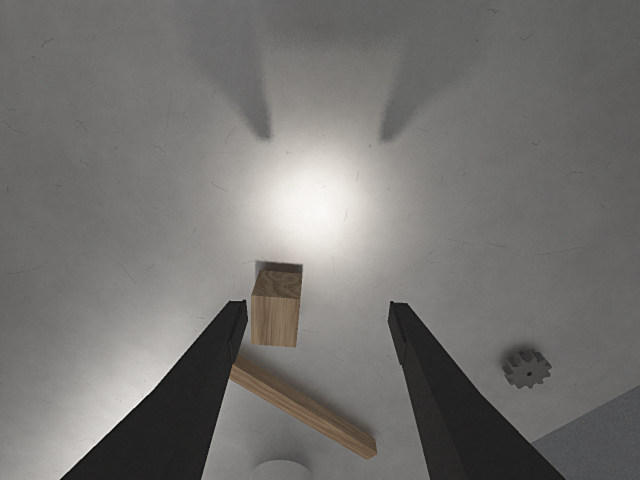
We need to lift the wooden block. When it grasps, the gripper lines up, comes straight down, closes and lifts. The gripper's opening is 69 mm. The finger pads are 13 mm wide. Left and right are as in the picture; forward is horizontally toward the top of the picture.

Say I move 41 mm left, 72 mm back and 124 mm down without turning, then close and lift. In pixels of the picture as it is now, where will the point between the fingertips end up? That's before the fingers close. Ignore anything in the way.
(274, 290)

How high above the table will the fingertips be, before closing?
26 mm

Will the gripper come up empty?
No

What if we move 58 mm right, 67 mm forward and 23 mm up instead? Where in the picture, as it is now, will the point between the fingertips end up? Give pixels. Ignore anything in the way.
(488, 190)

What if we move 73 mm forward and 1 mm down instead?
(317, 159)

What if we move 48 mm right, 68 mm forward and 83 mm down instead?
(394, 141)

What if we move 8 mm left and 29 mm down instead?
(304, 278)

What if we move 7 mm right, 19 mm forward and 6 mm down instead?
(331, 270)

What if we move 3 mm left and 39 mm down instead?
(313, 270)

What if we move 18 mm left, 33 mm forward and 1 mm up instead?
(276, 251)
